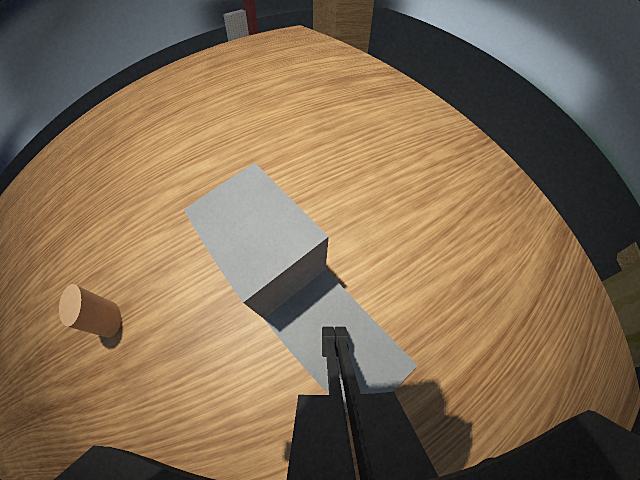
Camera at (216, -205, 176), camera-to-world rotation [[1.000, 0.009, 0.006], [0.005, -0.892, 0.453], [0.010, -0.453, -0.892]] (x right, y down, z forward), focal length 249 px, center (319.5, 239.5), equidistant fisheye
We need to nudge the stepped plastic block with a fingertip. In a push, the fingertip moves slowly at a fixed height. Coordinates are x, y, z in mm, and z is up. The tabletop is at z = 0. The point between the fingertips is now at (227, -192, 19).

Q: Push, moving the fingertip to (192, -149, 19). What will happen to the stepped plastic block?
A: It slides along with almost no turn.

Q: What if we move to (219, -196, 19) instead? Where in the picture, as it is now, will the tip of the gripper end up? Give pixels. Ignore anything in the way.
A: (321, 342)
